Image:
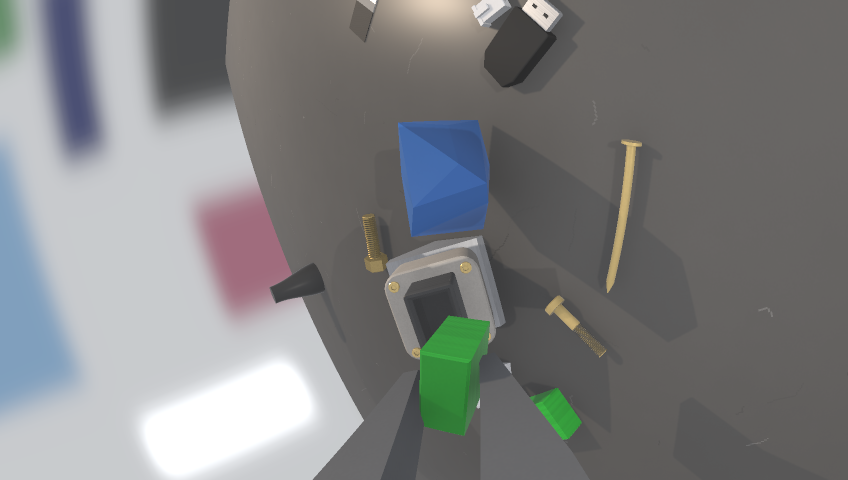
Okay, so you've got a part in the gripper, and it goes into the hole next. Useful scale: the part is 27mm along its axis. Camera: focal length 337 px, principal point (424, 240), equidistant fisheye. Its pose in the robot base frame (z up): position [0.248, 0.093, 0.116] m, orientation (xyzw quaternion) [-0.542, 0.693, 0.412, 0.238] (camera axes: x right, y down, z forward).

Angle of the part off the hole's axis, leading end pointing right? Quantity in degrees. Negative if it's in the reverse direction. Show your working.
Leading end at (467, 353)
20 mm back along its center line: (449, 385)
If it were straight, that would be at (466, 386)
The difference has a component of 16.9 px left
At about 3.53 px/mm, that's 16.9 / 3.53 = 4.8 mm
Its tail end leans asin(4.8 / 20) = 14° that way, so its leading end points right
Answer: 14
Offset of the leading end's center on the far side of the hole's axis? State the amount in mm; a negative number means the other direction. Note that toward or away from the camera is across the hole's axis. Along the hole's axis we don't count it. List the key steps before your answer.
Leading end at (467, 353), hole at (439, 327)
Gap along the axis ≈ 24.7 mm
Pushed straight in, it lands at (467, 324)
Its miss has a component of 6.1 px toward the camera
Scale that way ≈ 2.24 px/mm
Offset = 6.1 / 2.24 = 2.7 mm
Answer: -2.7
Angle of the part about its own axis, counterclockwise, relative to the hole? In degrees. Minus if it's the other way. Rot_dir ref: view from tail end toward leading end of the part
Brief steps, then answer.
Across its leading end, its midline runs from (449, 350) to (485, 355)
Matched to the hole, that would run from (450, 355) to (484, 350)
So it's rolled about 19° clockwise
Answer: -19
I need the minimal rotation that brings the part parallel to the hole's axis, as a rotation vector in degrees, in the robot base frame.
[14, -2, -3]
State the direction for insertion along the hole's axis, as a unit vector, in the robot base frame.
[0.00, 0.73, -0.68]
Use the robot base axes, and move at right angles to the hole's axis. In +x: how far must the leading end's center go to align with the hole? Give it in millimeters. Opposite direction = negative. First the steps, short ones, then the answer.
Move right ≈ -11.4 mm, along [-0.37, -0.64, -0.68]
Move away from the camera ≈ 2.7 mm, along [-0.93, 0.25, 0.27]
x: -11.4 × -0.37 + 2.7 × -0.93 = 1.7 mm
Answer: 1.7
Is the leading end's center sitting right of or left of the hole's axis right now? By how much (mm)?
11.4 mm right
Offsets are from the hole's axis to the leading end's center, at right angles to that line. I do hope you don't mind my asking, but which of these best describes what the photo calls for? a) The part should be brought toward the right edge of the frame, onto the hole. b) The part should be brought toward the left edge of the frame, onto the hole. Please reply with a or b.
b
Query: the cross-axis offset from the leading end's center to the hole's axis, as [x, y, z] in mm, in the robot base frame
[1.7, 7.9, 8.5]
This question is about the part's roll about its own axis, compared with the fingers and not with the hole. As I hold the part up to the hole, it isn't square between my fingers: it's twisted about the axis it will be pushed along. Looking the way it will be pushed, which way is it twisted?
Clockwise
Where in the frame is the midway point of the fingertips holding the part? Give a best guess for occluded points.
(453, 375)
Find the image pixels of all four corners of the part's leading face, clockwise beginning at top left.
(451, 317), (488, 322), (481, 386), (448, 380)
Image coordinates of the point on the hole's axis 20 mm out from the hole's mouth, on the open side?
(434, 350)
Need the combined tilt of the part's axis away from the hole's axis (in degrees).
14
